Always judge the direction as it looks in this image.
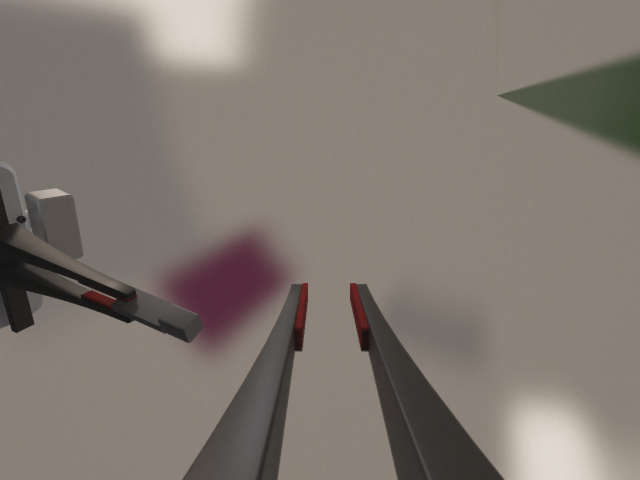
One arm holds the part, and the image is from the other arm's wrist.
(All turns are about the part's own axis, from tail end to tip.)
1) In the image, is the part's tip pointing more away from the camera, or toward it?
toward

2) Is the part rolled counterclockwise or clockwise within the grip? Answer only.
counterclockwise

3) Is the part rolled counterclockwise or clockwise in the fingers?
counterclockwise
